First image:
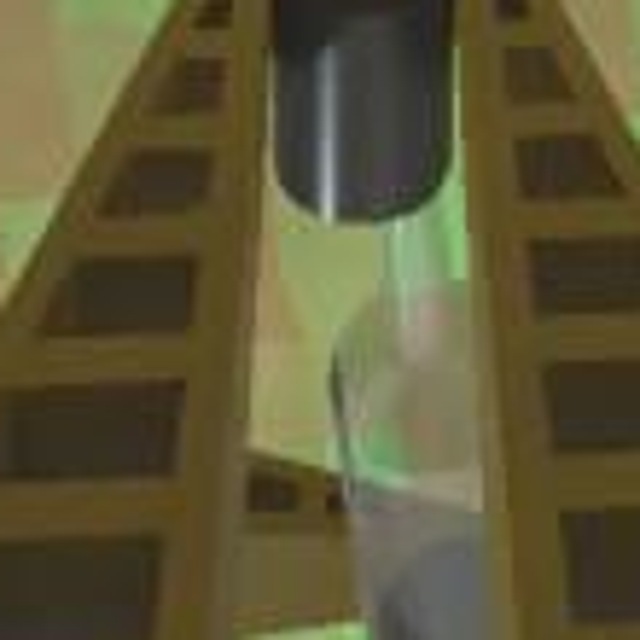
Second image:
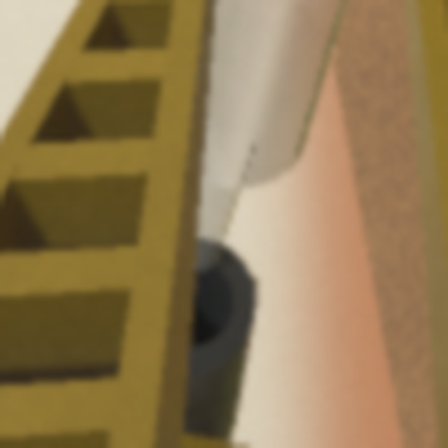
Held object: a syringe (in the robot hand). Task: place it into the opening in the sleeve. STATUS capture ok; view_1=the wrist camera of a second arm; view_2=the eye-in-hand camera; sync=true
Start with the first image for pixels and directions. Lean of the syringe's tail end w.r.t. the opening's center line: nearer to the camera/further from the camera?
further

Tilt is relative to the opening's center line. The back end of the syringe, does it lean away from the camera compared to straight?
Yes
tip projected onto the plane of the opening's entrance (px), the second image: (196,269)
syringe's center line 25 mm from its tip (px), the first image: (433,416)
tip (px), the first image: (408,190)
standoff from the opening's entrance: 0.0035 m
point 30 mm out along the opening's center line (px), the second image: (222,119)
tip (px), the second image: (199,250)
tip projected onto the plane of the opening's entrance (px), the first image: (408,152)
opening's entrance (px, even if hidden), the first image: (364,152)

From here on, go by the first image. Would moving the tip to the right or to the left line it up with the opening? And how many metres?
0.0035 m left
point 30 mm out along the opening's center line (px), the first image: (363,464)
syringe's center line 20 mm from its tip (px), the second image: (236,115)
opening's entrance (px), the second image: (195,303)

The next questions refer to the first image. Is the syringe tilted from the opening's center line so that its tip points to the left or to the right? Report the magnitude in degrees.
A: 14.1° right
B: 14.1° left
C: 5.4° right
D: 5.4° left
D

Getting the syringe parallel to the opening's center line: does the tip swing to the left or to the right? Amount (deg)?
5.4° right

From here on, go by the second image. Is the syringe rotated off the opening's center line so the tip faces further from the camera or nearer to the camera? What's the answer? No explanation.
nearer

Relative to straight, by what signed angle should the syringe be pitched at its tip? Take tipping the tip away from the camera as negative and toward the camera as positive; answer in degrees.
-5.9°
